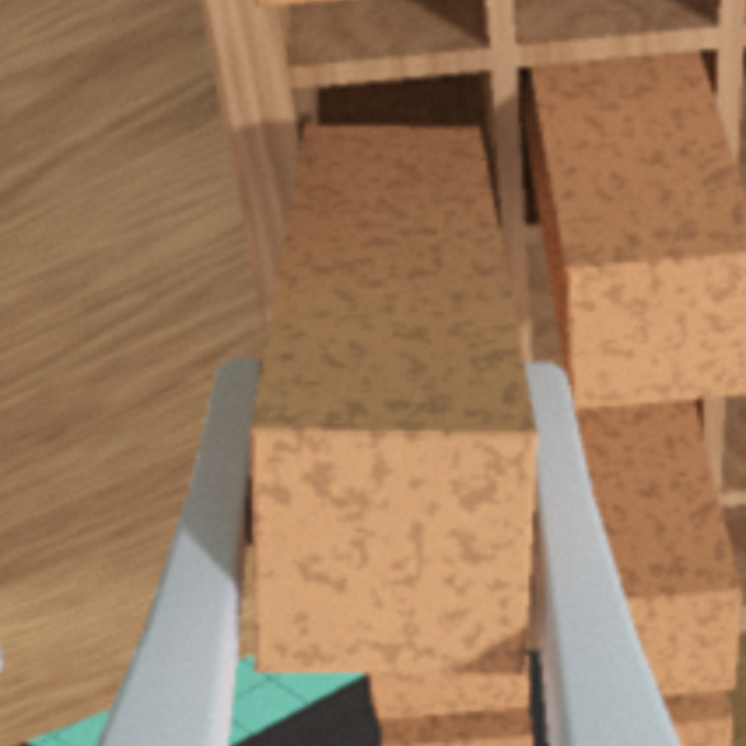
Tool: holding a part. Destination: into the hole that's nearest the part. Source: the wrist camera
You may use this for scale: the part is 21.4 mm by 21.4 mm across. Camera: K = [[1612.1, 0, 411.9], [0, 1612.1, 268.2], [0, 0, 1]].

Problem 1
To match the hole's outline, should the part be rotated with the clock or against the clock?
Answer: against

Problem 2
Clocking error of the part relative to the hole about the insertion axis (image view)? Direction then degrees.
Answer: CW 7 deg

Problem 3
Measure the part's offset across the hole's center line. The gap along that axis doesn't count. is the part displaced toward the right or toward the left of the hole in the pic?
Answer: toward the left

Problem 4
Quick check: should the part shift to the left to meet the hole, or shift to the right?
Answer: It should shift to the right.

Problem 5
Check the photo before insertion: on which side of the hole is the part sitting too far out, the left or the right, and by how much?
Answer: The left, 1.5 mm

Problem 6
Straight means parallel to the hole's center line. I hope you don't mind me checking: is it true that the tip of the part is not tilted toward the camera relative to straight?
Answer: Yes

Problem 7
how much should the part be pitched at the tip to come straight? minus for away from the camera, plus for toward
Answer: +19°
